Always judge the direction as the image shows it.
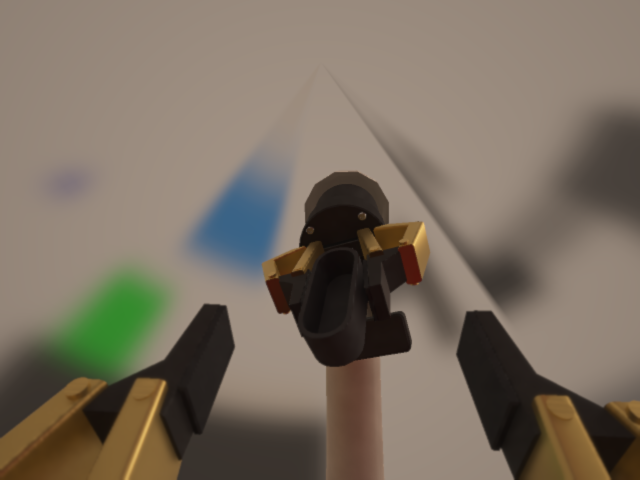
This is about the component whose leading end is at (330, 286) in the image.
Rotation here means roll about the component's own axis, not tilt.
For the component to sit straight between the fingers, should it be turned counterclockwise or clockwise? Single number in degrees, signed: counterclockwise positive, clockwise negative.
+10
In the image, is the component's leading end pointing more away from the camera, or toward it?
Toward
